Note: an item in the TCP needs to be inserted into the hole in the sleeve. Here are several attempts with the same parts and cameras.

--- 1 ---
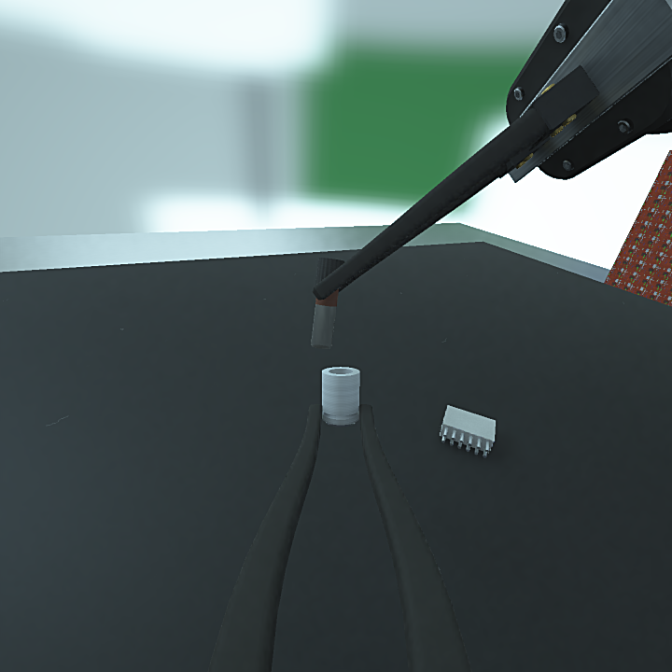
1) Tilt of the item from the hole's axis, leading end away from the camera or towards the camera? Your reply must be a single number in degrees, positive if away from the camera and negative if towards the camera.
1

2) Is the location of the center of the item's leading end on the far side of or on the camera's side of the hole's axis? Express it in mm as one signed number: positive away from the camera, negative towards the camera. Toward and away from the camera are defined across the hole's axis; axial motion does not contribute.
-1

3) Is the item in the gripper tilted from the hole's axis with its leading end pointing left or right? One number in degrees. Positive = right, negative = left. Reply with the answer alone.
-7

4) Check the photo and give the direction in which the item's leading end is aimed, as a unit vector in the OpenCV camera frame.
[-0.13, 0.98, 0.15]

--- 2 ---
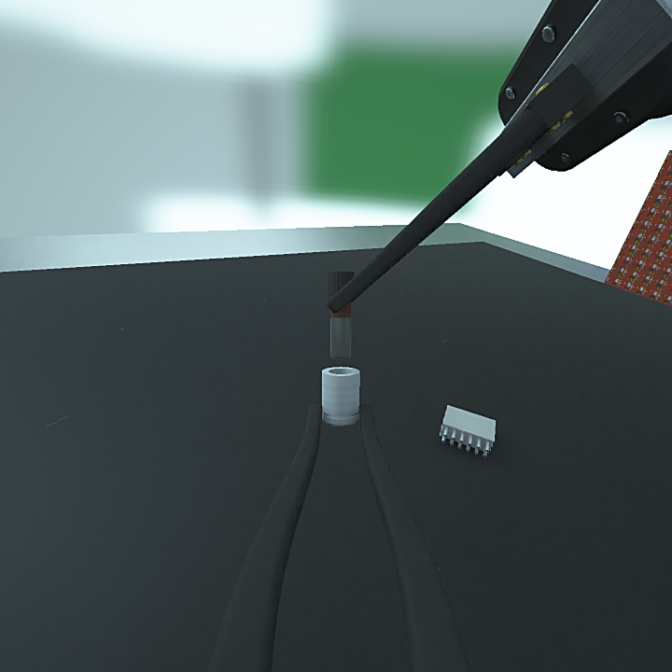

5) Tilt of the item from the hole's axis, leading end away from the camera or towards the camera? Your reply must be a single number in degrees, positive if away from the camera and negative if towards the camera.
0

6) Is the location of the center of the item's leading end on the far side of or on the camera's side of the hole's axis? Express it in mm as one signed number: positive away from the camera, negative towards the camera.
0

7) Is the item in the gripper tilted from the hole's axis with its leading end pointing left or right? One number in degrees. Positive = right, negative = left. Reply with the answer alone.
0

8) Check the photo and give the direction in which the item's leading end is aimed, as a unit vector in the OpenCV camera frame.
[0.00, 0.99, 0.14]

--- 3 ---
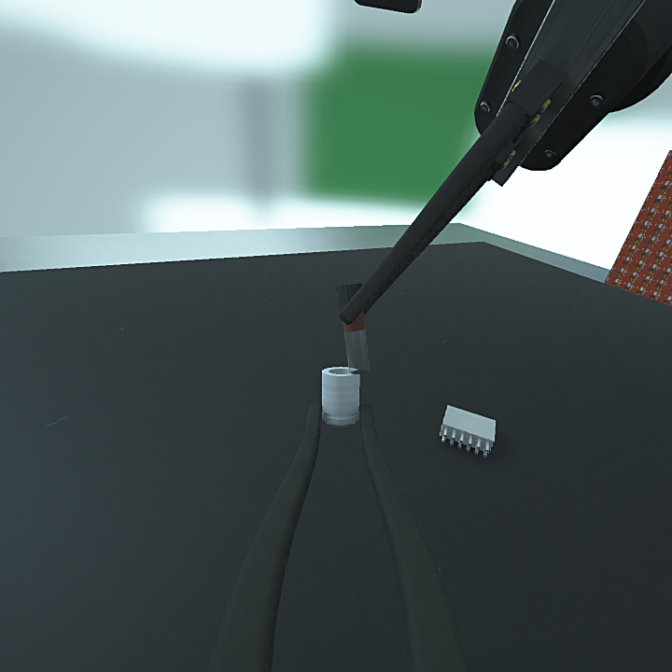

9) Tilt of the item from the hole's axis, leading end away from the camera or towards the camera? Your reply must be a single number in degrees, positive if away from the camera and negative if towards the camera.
-1

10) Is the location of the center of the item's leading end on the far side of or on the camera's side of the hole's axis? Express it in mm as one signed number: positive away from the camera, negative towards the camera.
-4

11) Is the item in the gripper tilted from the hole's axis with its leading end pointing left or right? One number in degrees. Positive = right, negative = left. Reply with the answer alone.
7

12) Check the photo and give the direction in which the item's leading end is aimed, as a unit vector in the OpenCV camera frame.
[0.12, 0.99, 0.12]

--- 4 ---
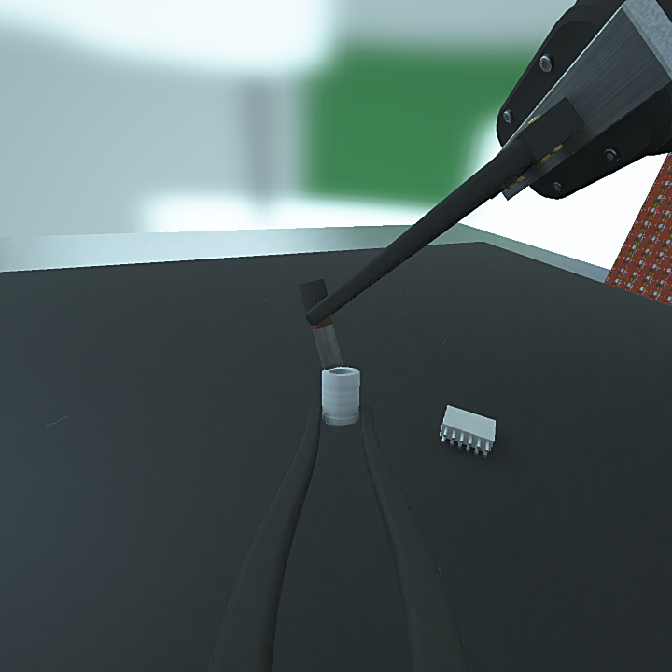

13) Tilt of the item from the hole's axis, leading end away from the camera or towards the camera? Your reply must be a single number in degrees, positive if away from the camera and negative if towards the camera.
0

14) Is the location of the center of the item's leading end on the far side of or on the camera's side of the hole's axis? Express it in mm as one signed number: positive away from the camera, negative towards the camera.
-2

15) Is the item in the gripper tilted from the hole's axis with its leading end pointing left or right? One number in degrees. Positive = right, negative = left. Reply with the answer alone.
14

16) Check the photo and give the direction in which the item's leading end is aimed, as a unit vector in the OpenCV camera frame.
[0.25, 0.96, 0.14]

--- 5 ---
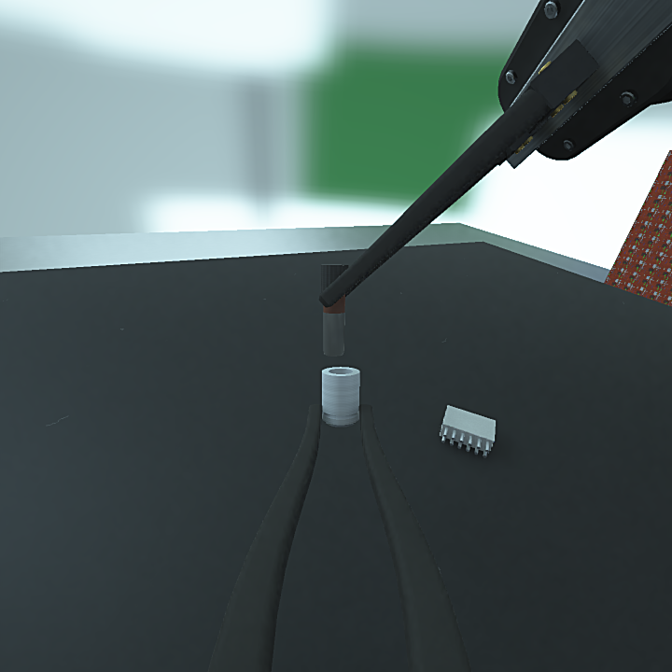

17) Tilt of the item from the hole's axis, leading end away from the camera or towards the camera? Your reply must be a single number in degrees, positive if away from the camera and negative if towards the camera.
5

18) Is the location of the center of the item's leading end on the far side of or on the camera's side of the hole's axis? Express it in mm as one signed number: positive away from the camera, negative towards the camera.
-3

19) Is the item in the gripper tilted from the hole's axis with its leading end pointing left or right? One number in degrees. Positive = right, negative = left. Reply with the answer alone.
-1

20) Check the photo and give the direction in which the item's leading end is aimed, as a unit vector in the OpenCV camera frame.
[-0.01, 0.97, 0.23]
